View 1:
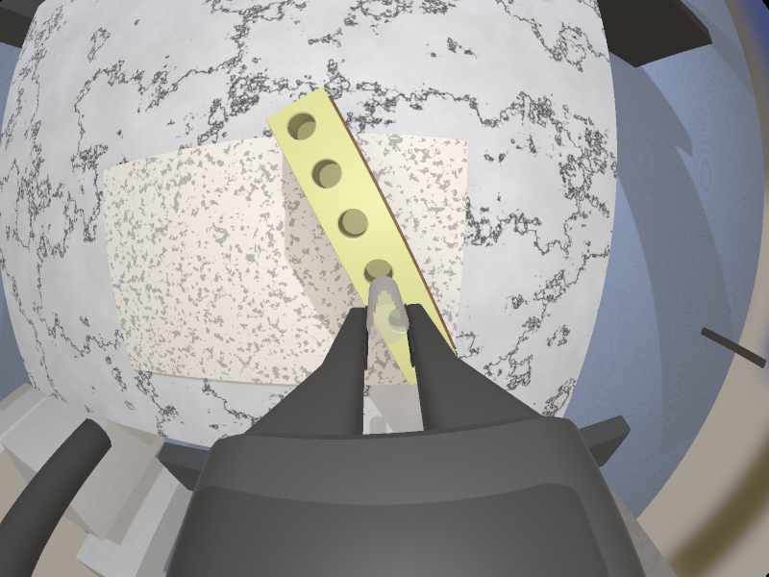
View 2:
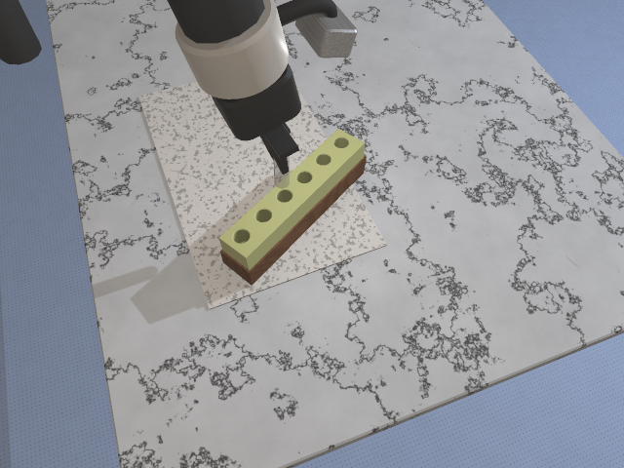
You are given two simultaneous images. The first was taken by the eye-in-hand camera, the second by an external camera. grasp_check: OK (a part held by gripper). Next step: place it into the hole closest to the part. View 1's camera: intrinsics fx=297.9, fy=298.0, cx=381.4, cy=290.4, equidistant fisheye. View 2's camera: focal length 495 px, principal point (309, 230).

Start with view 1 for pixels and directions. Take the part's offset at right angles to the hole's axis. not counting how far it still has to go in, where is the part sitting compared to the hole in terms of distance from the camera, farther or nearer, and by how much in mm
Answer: farther, 1.9 mm
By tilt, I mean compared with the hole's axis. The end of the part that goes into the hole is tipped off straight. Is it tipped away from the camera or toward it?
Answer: away
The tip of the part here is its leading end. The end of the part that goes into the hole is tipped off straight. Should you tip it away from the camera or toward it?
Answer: toward
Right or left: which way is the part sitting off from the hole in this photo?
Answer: right
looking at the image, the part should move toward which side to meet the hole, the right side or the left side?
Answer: the left side
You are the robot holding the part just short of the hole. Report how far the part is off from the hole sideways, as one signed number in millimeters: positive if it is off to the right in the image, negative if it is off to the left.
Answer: +2.7 mm
